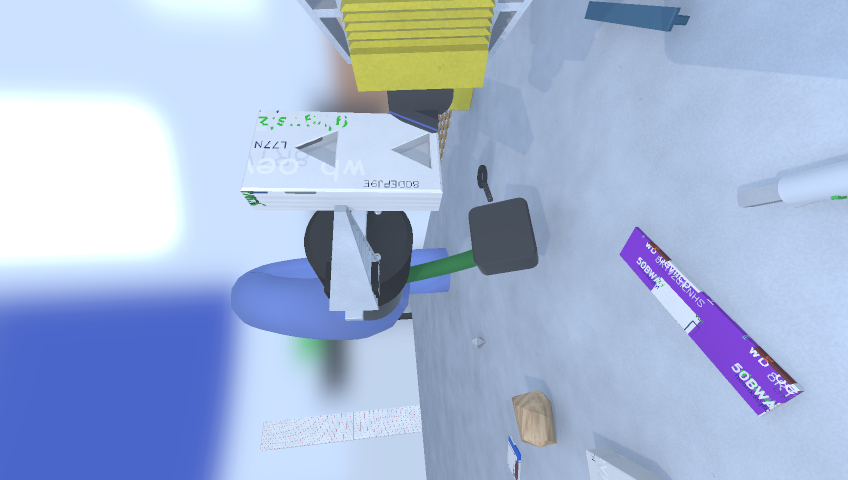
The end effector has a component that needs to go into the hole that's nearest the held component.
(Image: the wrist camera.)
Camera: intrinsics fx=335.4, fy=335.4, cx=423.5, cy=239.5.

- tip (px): (421, 120)
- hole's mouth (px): (417, 149)
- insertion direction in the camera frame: [-0.08, 0.43, 0.90]
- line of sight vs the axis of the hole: 41°
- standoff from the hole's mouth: 25 mm
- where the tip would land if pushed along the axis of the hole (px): (417, 164)
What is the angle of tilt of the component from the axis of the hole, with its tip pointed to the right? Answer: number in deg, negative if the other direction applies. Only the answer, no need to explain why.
5
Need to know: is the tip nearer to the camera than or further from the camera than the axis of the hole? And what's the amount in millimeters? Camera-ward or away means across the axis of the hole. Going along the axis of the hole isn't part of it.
nearer, 8 mm
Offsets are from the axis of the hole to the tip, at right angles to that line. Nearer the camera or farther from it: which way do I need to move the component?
Farther from it.
